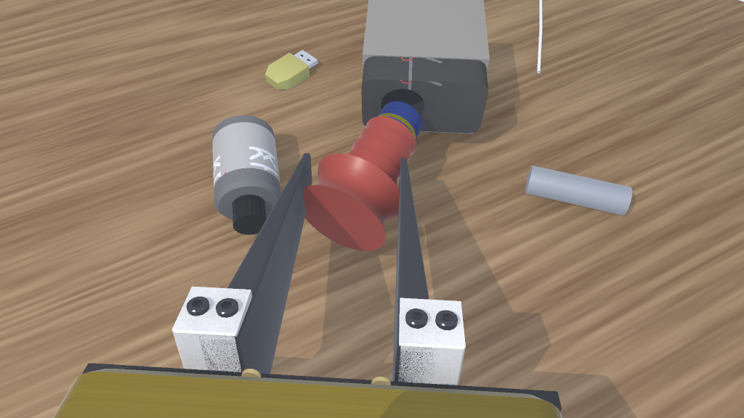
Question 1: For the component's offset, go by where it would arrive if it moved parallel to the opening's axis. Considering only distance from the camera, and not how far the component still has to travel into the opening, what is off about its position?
It is too far from the camera

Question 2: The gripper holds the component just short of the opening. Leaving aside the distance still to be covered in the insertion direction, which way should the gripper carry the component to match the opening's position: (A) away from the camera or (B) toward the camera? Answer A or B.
B

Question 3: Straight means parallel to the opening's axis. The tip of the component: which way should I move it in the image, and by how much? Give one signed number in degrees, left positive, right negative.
21.7°
